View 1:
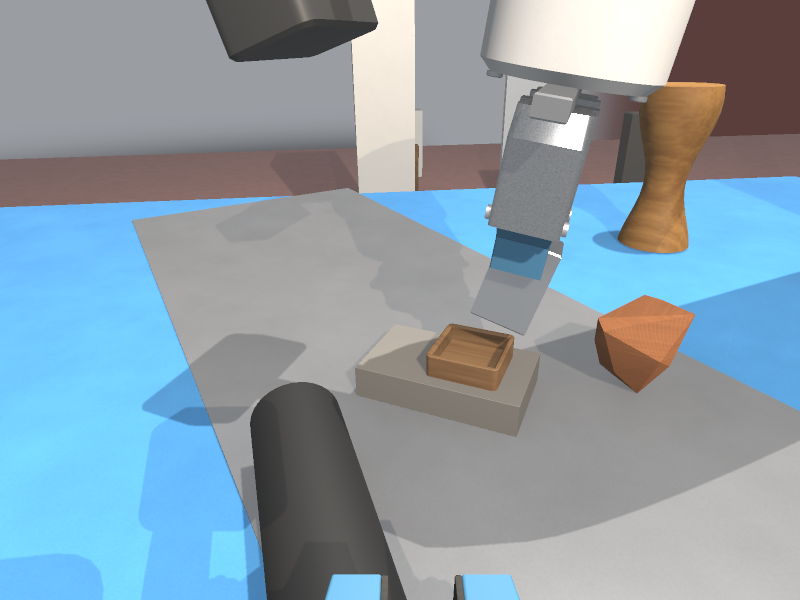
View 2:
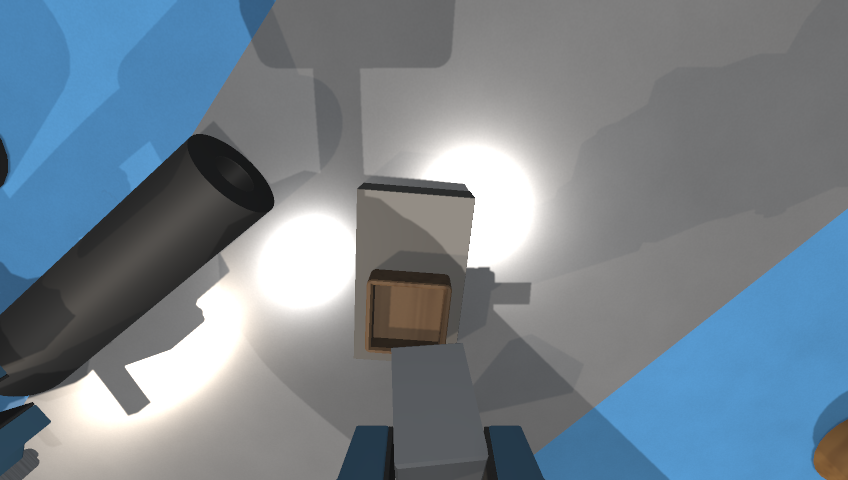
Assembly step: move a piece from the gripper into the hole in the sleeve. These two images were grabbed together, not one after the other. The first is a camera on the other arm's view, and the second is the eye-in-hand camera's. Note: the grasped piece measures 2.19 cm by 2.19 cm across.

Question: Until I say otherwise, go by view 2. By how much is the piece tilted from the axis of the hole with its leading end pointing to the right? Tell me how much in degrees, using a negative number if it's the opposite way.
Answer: -6
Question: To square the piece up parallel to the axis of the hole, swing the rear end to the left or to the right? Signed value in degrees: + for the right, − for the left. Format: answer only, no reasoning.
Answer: -6
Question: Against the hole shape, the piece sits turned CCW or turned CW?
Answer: CCW
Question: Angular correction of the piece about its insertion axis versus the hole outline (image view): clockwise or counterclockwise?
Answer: clockwise
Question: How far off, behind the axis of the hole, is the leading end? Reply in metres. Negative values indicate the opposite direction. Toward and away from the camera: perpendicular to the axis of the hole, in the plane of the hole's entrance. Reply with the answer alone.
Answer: 0.0095
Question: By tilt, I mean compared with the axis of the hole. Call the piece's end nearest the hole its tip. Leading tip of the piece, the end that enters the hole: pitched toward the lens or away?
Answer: Toward the lens
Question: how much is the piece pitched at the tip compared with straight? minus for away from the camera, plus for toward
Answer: +17°
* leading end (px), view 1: (500, 314)
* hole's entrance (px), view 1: (471, 344)
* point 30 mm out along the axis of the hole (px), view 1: (475, 275)
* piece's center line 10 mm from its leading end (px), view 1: (510, 292)
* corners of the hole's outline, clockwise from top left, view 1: (452, 325), (509, 336), (493, 366), (431, 353)
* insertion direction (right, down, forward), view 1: [0.01, 0.90, 0.44]
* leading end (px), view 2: (426, 365)
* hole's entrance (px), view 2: (407, 320)
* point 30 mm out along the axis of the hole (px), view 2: (401, 379)
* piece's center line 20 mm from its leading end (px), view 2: (433, 427)
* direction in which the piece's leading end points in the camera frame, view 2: [-0.10, -0.58, 0.81]
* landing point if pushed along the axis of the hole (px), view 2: (426, 344)
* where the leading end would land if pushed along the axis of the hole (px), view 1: (498, 340)
